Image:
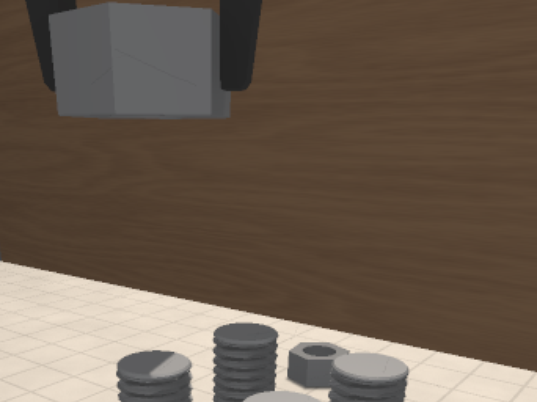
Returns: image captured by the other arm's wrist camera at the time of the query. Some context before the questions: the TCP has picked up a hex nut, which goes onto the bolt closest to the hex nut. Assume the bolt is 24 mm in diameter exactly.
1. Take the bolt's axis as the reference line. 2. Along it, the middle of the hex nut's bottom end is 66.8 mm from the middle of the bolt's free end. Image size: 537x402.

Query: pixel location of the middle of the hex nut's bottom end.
[147, 117]
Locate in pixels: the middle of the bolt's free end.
[154, 361]
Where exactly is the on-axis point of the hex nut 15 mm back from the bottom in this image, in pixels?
[144, 47]
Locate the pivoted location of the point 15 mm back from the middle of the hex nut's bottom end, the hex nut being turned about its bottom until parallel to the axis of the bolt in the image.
[144, 47]
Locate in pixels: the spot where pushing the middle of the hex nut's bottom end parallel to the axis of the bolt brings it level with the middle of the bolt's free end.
[158, 364]
